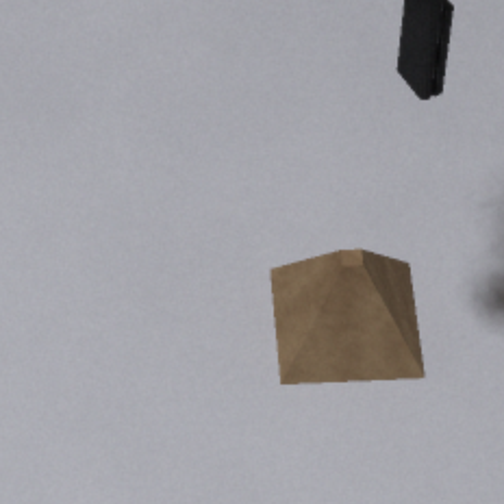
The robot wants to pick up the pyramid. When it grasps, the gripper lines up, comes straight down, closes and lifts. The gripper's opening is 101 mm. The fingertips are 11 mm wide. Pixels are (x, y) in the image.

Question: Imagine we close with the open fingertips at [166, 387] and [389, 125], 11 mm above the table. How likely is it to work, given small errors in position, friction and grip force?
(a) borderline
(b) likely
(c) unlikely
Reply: c
